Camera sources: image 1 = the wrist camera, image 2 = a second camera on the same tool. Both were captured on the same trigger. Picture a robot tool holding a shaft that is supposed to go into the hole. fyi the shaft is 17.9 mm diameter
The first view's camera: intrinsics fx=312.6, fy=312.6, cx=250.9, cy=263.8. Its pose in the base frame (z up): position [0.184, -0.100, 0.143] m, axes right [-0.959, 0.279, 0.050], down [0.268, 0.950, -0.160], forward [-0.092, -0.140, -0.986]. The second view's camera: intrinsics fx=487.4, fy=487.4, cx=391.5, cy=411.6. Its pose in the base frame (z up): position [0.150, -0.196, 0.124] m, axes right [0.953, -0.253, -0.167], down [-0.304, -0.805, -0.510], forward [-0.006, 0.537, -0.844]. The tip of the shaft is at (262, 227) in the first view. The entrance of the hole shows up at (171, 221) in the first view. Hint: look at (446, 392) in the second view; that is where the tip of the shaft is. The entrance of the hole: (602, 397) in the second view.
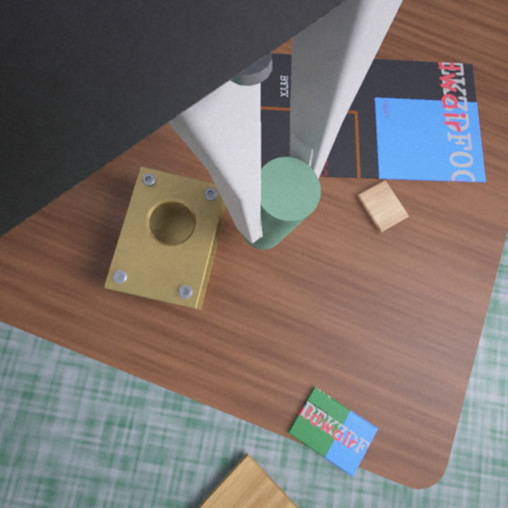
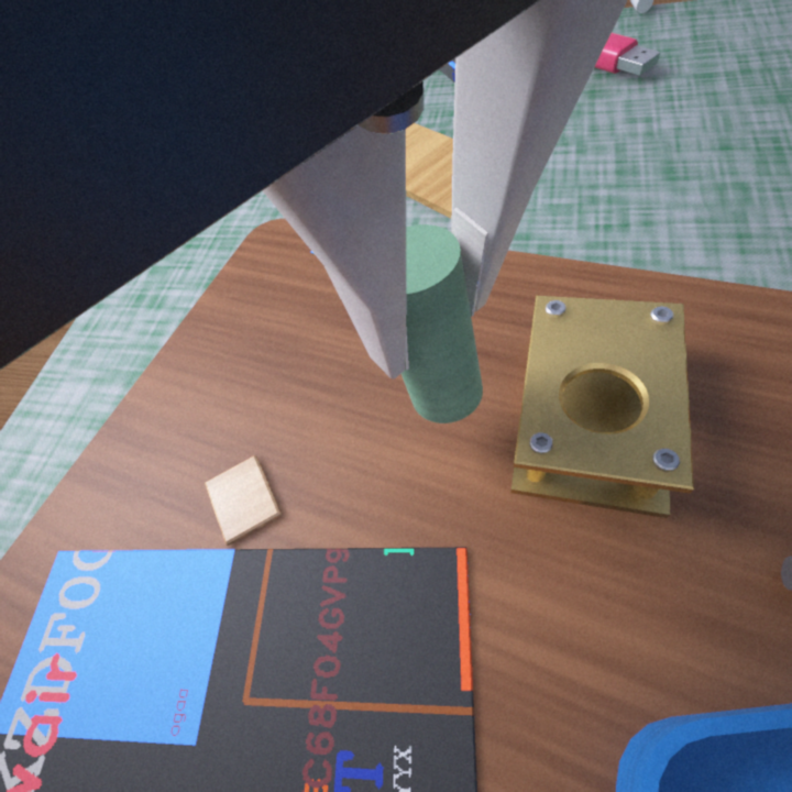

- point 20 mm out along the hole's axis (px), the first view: (159, 204)
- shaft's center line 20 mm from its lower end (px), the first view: (272, 213)
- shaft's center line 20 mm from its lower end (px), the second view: (432, 340)
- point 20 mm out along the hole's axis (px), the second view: (622, 344)
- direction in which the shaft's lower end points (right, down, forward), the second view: [0.24, 0.53, 0.81]
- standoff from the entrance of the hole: 0.3 cm
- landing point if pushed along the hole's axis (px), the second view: (447, 398)
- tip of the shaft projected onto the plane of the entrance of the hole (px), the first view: (261, 229)
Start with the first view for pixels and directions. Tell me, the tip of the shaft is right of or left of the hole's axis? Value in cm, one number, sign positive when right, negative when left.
3.5
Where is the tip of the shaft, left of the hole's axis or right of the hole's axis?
right
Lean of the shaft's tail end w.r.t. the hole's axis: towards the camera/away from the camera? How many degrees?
3° towards
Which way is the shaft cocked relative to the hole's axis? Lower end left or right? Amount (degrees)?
4° left
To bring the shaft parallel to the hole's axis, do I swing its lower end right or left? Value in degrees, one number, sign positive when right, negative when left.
4
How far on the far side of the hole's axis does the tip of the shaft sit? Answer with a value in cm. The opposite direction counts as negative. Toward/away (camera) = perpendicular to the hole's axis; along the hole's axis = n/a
-1.1
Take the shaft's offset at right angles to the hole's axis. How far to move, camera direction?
11 mm away from the camera.
